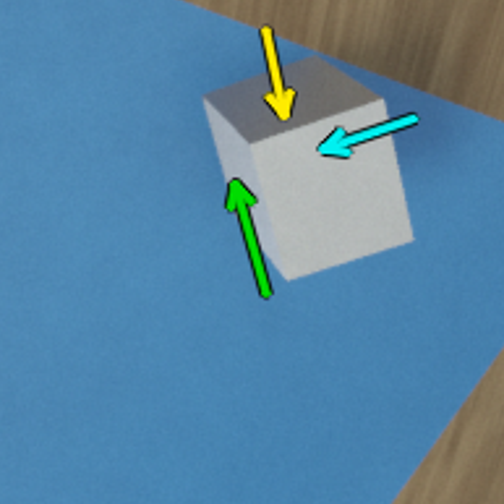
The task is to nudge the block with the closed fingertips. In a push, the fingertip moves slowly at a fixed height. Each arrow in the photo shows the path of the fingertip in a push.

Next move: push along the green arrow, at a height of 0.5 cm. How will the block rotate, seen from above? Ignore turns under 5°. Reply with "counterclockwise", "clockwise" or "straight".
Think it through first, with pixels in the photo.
The push goes from (266, 293) to (235, 184).
In the photo, it goes mostly up.
The center of mass is at (301, 163). Projected to the push's height, it's at (280, 143).
The push's line passes left of the center of mass.
Pushing up, left of the center of mass, turns it clockwise.
Answer: clockwise
